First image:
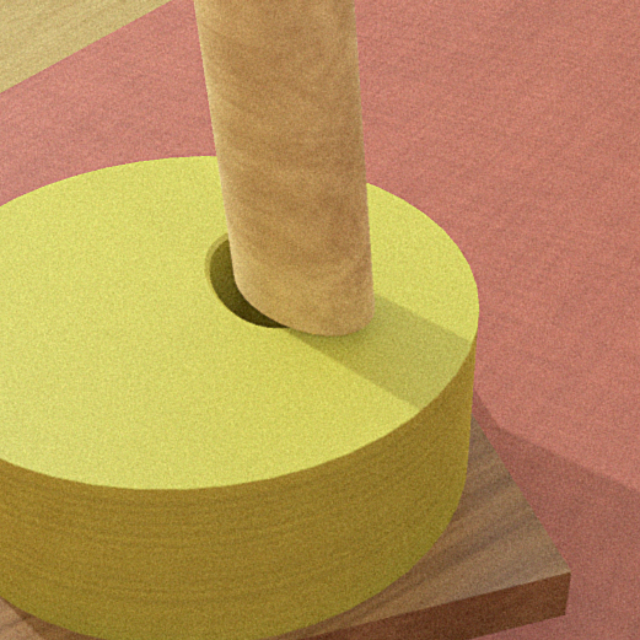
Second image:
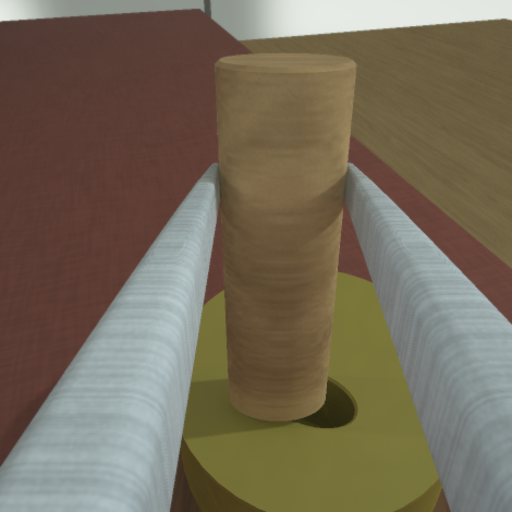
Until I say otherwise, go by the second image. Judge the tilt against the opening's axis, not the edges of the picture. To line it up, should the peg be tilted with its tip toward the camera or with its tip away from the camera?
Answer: Tilt it 4.5° with its tip away from the camera.
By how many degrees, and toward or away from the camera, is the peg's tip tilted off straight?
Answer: 4.5 degrees, toward the camera.
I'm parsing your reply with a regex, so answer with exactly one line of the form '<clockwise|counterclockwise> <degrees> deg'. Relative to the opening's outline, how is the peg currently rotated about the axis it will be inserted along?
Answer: counterclockwise 22.4 deg
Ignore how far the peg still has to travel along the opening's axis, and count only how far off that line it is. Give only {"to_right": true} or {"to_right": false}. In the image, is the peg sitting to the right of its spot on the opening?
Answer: {"to_right": false}
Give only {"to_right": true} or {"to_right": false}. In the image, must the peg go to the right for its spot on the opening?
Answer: {"to_right": true}
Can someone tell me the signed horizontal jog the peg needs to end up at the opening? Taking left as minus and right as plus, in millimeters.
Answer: +11.8 mm
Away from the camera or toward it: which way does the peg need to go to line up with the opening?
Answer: away
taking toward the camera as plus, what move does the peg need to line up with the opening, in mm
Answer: -2.4 mm
